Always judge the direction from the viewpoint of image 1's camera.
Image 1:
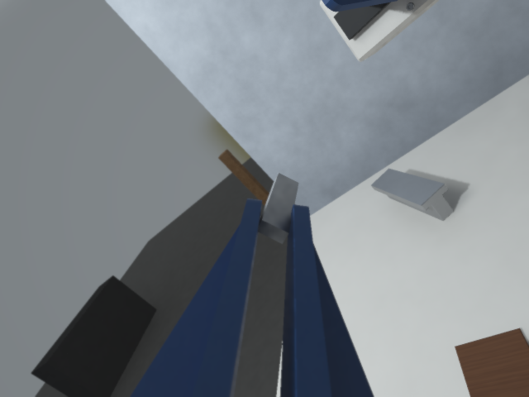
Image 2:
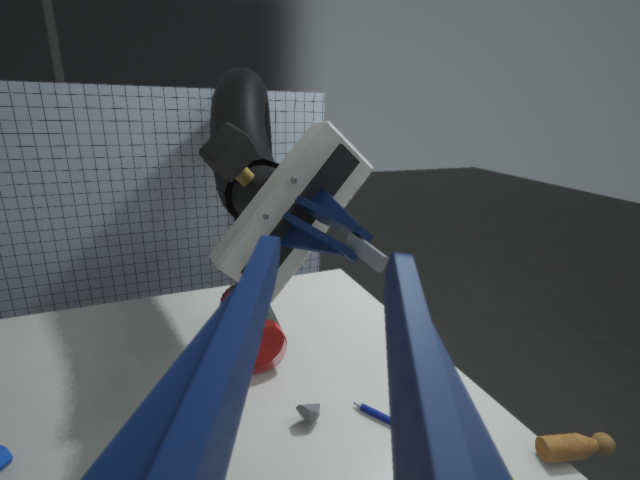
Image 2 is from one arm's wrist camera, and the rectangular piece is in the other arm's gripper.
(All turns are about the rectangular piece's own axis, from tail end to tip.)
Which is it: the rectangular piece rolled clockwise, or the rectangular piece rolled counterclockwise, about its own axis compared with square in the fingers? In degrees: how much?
clockwise, 19 deg
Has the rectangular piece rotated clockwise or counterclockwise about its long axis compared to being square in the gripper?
clockwise
